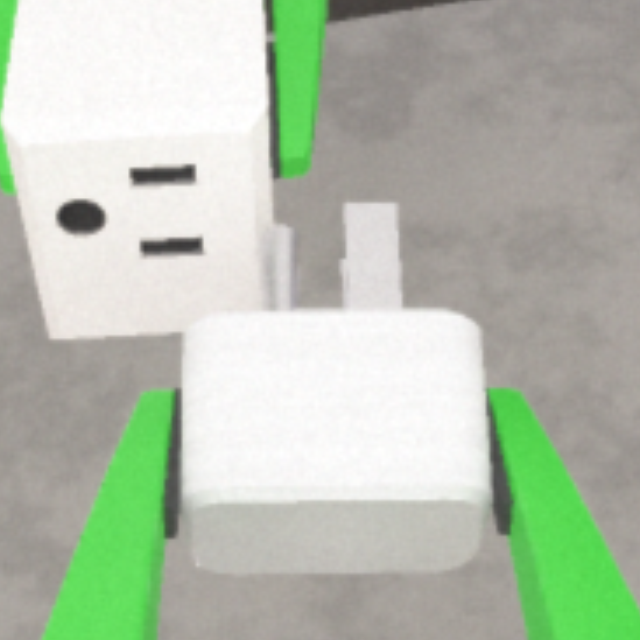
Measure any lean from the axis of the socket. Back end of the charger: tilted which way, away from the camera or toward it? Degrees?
Away from the camera, 12°
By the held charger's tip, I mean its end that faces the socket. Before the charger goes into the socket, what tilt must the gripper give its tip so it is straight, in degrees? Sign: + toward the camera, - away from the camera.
-12°
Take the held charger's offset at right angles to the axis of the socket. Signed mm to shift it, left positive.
25.1 mm
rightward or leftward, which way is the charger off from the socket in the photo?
rightward
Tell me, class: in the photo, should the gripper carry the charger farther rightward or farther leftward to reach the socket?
It should carry it farther leftward.
